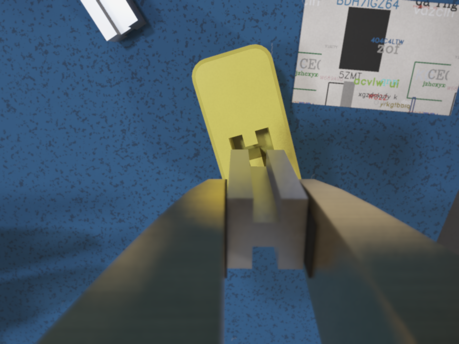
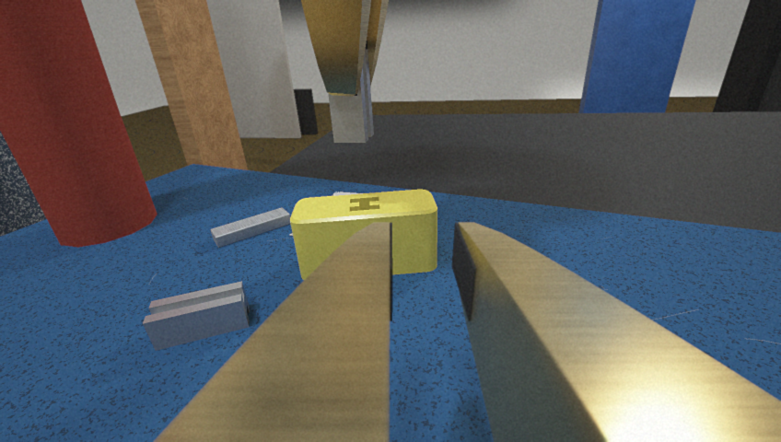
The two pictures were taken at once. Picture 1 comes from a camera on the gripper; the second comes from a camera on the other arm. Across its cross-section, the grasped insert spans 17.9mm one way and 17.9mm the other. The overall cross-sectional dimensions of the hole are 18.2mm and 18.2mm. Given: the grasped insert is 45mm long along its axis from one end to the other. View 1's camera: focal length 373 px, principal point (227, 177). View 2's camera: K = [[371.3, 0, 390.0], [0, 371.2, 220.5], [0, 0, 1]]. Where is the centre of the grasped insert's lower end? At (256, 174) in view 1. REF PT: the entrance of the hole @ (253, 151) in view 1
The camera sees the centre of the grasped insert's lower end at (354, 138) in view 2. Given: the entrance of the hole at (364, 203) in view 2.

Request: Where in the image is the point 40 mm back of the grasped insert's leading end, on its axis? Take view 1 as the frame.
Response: (264, 225)
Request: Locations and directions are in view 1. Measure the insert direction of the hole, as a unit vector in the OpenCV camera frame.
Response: [0.02, -0.31, 0.95]
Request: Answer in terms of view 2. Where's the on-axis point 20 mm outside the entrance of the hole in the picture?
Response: (361, 172)
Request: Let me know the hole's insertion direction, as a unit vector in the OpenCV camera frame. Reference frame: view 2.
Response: [0.06, 0.89, 0.46]
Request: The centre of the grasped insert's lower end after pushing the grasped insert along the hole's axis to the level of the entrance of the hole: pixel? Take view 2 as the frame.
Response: (361, 204)
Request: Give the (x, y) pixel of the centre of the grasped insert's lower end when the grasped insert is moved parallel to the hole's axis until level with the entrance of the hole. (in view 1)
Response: (252, 147)
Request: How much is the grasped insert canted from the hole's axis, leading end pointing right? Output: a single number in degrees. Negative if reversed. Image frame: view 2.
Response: 0
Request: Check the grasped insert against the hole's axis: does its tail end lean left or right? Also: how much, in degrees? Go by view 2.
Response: 0°
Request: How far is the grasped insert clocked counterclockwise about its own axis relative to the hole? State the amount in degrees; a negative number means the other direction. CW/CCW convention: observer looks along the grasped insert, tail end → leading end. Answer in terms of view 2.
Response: -16
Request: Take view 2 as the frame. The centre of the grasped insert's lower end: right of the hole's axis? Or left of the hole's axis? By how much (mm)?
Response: left, 2 mm
